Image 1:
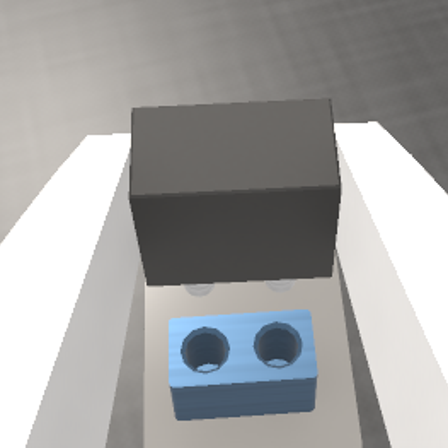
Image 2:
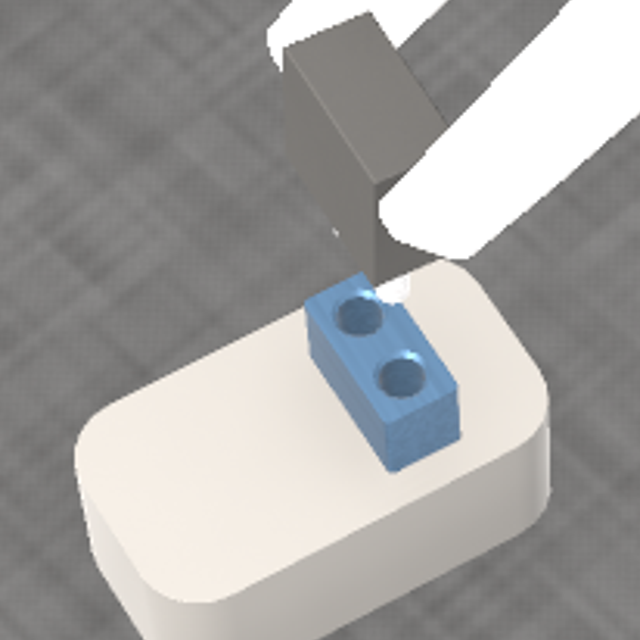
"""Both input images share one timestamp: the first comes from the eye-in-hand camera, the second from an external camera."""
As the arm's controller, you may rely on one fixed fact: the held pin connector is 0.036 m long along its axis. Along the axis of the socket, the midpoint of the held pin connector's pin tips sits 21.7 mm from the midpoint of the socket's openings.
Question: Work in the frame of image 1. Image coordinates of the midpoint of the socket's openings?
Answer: [241, 347]
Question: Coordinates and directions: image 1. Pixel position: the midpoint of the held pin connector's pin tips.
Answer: [239, 279]
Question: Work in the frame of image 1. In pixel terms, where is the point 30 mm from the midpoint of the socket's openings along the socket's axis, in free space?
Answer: [237, 252]
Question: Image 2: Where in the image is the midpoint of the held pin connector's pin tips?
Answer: [371, 257]
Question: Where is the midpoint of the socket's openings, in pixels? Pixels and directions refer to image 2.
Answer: [380, 344]
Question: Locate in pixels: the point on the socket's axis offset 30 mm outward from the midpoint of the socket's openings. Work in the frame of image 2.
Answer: [370, 223]
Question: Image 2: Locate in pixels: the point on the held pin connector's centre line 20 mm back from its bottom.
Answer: [371, 169]
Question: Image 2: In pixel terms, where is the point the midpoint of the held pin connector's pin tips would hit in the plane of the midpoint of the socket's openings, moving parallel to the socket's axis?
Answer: [378, 343]
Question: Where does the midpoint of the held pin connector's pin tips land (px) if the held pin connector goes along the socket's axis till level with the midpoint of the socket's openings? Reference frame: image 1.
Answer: [242, 345]
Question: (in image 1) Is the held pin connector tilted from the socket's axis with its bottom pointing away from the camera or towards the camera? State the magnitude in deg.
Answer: 3.3° away
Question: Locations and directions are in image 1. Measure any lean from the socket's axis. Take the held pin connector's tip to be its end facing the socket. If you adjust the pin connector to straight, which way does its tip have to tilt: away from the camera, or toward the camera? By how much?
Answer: Toward the camera, 3.3 degrees
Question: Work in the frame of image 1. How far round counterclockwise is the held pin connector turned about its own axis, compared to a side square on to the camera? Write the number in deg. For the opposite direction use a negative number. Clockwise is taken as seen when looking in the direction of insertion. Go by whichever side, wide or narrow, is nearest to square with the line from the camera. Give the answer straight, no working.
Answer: -0.2
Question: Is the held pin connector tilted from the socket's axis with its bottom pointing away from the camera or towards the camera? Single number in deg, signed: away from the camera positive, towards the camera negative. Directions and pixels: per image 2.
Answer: -1.3
